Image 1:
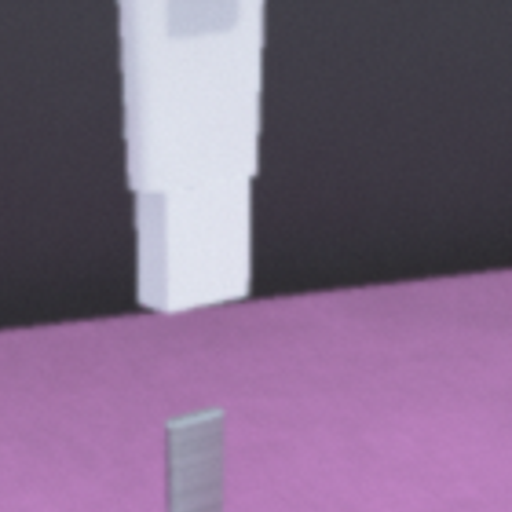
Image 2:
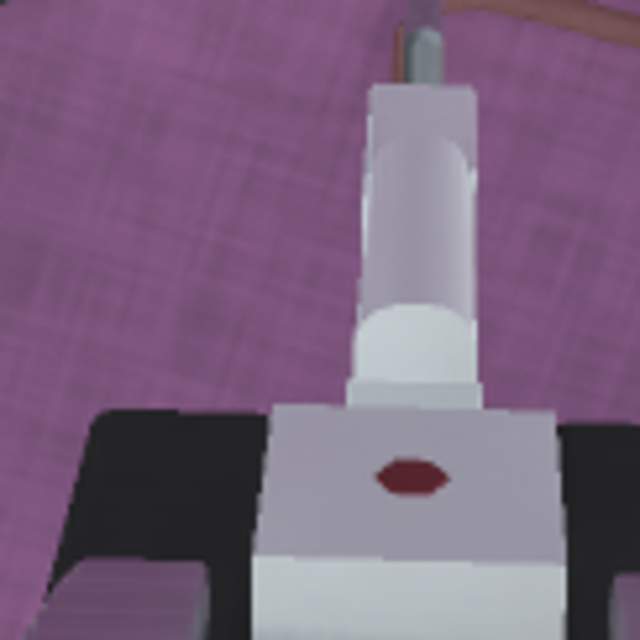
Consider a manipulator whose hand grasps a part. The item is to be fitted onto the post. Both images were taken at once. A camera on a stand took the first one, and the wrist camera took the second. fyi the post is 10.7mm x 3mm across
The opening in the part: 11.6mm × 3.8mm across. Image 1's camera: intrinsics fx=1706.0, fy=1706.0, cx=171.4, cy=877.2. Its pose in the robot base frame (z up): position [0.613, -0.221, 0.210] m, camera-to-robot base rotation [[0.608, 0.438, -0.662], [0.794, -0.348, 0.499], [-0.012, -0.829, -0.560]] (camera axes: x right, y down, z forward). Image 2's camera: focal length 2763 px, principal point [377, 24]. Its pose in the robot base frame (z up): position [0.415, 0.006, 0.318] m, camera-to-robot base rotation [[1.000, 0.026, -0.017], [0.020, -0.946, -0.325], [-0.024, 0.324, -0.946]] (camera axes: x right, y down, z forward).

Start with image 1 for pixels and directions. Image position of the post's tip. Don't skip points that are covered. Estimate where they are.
[194, 414]

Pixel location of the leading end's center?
[193, 299]

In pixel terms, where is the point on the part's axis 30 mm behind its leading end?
[192, 72]

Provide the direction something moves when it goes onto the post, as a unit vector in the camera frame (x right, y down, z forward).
[0.01, 0.83, 0.56]

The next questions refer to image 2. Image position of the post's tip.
[422, 98]

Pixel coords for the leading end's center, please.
[419, 184]

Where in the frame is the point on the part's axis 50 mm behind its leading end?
[410, 550]

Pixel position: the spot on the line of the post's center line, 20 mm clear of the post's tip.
[419, 201]

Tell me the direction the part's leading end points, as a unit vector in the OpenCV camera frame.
[0.02, -0.32, 0.95]

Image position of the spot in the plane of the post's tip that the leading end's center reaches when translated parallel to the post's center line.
[422, 98]

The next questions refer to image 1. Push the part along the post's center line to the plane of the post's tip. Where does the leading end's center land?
[194, 414]
